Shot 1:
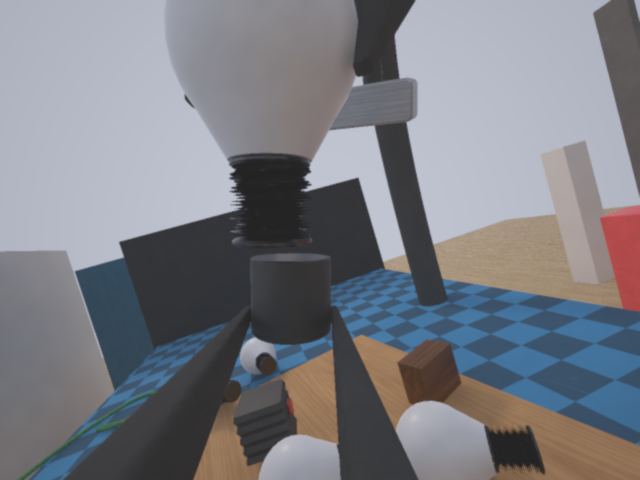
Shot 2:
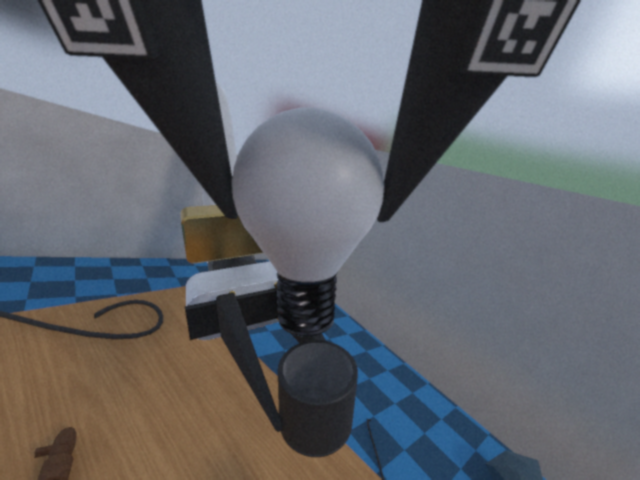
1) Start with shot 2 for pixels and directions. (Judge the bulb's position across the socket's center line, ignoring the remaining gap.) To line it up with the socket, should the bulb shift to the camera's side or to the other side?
the camera's side
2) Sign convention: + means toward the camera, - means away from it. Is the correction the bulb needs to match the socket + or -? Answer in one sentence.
The correction is +.
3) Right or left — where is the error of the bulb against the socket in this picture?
Left
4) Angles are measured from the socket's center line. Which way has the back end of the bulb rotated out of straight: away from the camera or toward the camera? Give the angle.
Away from the camera, 2°
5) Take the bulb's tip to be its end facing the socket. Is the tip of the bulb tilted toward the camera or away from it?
toward
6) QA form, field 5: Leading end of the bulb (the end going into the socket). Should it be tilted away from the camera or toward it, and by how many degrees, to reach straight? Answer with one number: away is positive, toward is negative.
2°
